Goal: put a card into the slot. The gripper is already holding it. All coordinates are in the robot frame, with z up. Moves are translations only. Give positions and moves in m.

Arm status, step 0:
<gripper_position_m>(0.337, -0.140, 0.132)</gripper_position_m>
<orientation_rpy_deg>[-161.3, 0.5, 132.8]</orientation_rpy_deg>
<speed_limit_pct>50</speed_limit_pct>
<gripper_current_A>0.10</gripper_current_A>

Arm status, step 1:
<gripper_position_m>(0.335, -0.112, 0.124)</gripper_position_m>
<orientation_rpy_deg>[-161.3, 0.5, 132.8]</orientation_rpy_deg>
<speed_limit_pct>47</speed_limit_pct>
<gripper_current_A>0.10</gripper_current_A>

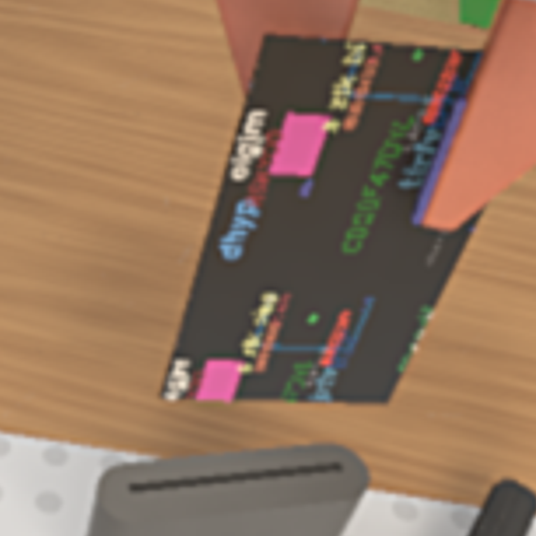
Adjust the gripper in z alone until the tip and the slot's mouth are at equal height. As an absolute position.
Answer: (0.335, -0.112, 0.095)
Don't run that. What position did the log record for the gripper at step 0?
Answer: (0.337, -0.140, 0.132)
